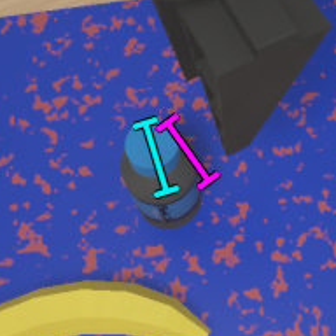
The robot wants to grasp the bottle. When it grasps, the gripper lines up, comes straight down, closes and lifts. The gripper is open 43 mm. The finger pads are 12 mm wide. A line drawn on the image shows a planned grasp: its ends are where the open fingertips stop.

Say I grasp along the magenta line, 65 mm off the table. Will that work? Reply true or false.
false
